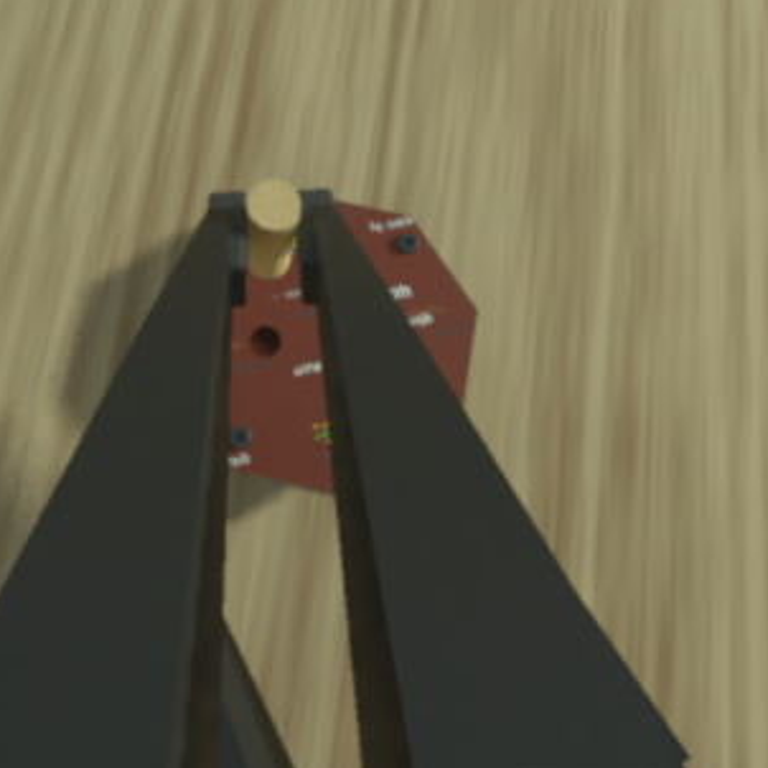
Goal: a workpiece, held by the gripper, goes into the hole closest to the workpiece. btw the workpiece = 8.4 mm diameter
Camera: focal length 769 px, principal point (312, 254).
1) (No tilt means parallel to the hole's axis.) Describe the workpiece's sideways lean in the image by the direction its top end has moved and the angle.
Right, 3°
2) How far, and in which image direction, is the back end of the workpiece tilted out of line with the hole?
3° to the right
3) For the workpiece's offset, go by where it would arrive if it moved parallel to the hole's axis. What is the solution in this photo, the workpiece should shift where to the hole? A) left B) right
A
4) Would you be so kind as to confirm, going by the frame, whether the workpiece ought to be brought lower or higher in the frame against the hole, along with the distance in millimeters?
Lower, 4.8 mm
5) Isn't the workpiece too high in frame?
Yes
